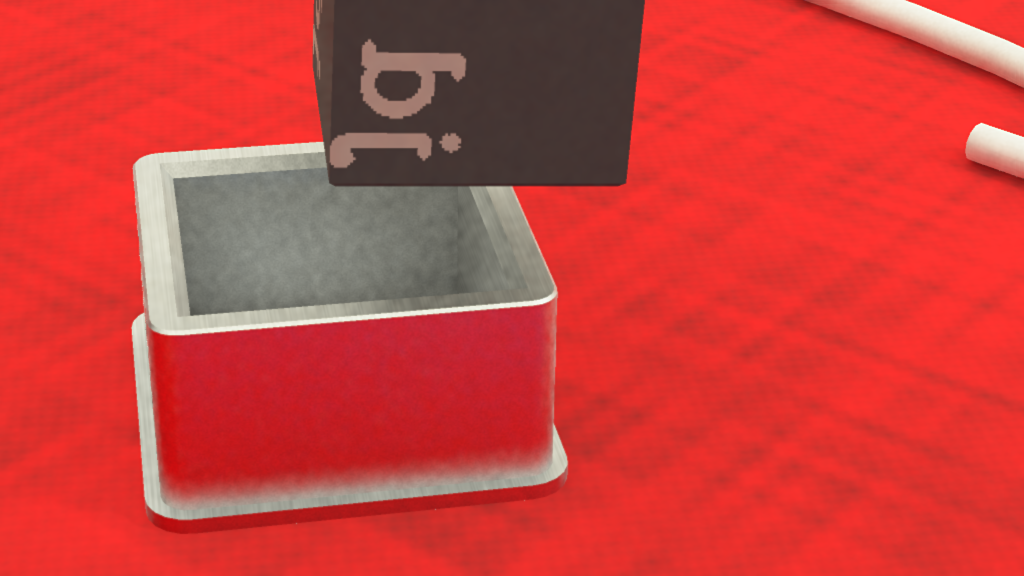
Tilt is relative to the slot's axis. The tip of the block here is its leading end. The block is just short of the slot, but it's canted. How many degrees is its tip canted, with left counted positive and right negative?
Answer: +3.0°
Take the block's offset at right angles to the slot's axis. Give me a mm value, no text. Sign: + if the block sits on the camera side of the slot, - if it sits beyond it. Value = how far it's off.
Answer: -6
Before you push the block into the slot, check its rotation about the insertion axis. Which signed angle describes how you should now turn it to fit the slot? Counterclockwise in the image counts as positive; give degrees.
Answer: +3.2°
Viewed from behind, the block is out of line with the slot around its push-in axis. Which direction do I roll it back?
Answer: Counterclockwise
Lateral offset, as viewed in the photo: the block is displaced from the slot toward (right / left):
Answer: Right
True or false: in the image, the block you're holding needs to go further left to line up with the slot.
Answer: True
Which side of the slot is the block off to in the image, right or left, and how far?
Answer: Right, 17 mm
